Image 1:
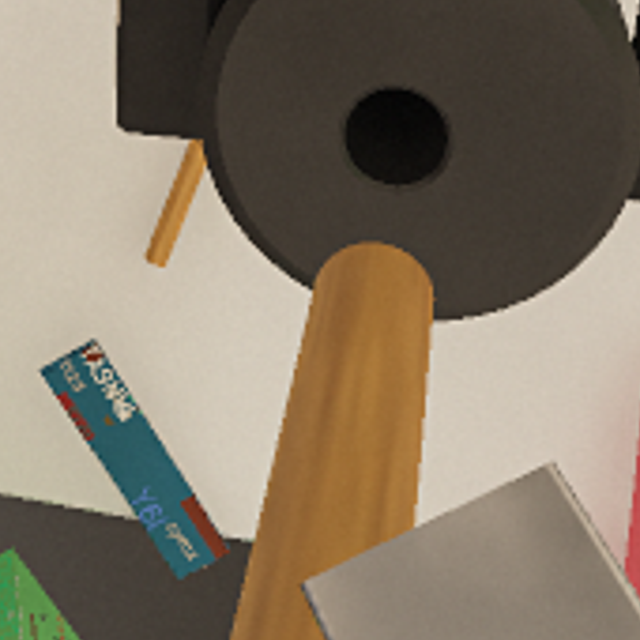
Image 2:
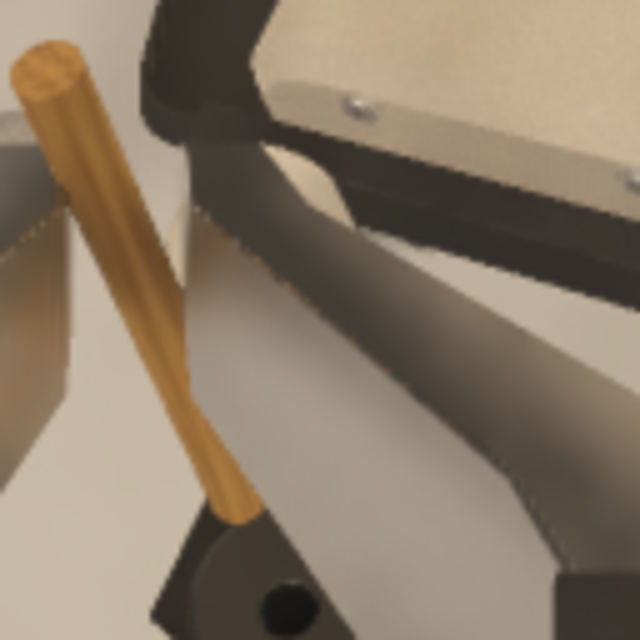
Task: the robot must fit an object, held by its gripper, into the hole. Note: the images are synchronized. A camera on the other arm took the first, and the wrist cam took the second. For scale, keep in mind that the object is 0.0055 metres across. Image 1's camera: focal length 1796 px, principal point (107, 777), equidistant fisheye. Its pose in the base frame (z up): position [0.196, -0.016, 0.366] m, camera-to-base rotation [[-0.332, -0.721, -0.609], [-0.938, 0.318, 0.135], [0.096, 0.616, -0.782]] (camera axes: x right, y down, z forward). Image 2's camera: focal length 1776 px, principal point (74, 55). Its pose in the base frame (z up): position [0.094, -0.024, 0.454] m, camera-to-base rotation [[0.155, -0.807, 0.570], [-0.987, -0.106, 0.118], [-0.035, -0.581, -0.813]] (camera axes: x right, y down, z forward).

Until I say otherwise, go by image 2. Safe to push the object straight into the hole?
Yes. It's lined up and straight, so push it straight in.

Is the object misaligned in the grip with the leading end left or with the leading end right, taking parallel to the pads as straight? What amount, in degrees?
right, 15 degrees
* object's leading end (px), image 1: (373, 298)
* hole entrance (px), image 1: (395, 139)
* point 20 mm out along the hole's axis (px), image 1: (375, 264)
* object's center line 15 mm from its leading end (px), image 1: (349, 449)
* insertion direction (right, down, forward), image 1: [0.19, -0.61, 0.77]
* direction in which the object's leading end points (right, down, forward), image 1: [0.19, -0.61, 0.77]
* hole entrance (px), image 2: (288, 608)
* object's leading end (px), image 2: (238, 496)
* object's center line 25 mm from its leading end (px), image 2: (174, 353)
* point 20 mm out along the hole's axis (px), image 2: (246, 516)
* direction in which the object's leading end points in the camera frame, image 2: [0.28, 0.66, 0.70]
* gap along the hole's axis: 24.1 mm
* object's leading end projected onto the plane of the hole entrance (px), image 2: (289, 609)
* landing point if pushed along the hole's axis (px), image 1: (398, 140)
